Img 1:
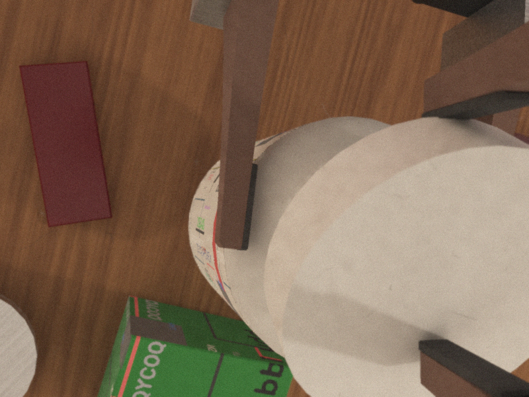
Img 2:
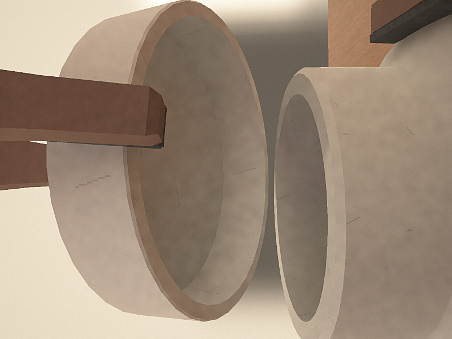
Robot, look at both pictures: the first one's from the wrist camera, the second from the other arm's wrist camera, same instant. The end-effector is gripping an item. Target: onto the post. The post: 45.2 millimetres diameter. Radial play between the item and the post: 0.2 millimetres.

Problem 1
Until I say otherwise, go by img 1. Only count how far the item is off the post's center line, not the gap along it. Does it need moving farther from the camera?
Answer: Yes.
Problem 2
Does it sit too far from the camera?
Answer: No.
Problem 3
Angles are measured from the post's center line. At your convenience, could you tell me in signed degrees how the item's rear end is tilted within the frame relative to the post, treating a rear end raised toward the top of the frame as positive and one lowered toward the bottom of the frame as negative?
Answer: -26°
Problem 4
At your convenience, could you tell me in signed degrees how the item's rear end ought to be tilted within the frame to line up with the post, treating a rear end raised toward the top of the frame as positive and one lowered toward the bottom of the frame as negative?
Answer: +26°
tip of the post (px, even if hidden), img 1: [405, 258]
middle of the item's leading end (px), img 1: [407, 257]
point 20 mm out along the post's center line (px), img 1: [475, 275]
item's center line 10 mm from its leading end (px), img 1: [438, 295]
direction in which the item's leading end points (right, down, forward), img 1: [-0.22, -0.47, 0.85]
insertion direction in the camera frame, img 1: [-0.28, -0.02, 0.96]
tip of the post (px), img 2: [295, 205]
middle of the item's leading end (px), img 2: [220, 160]
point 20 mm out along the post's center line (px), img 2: [176, 207]
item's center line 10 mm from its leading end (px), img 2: [168, 163]
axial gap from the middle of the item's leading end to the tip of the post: 12 mm
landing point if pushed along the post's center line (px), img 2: [295, 158]
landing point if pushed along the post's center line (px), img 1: [371, 249]
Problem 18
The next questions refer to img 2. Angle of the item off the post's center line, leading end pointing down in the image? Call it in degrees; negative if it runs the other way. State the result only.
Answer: -1
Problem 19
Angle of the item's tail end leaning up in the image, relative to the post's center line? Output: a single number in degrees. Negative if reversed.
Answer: -1
